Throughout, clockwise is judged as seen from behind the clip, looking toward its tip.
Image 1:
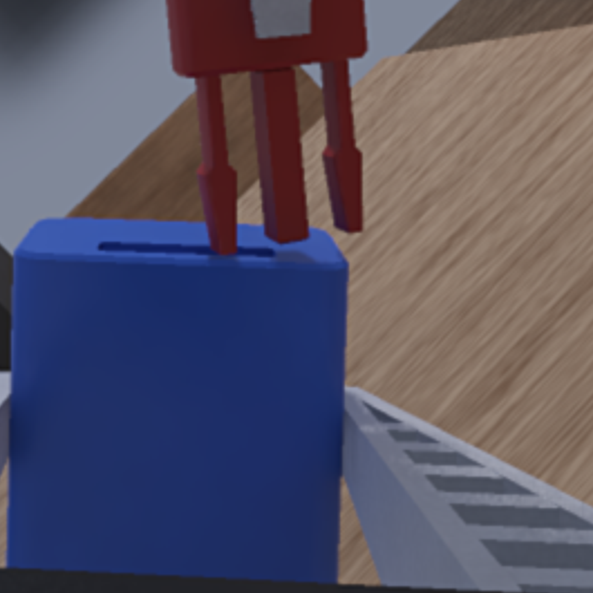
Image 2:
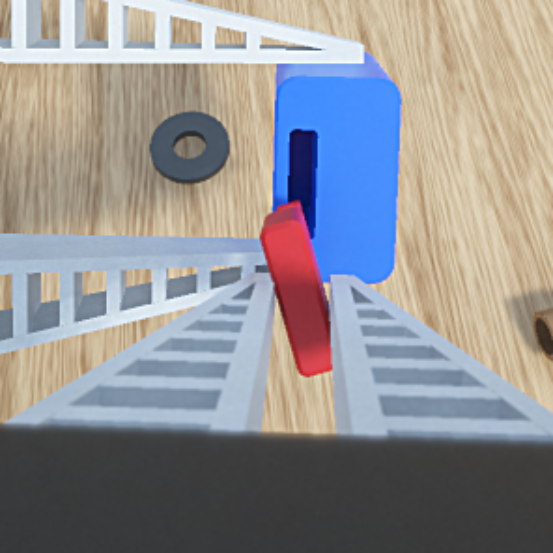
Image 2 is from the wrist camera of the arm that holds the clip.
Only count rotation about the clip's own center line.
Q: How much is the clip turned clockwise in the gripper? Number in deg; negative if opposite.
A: -18
